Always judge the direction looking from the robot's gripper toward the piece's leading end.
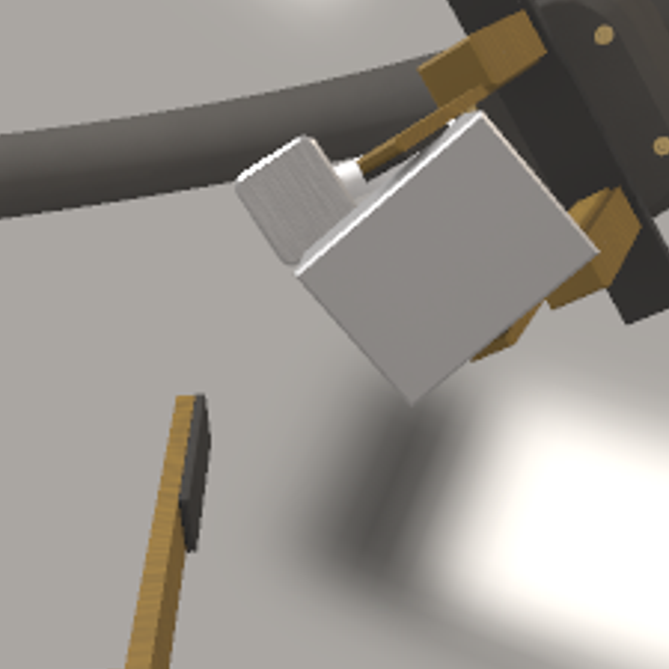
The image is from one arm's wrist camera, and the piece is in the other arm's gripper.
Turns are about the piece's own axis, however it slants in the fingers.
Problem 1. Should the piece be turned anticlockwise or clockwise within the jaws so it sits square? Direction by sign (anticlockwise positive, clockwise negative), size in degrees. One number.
11
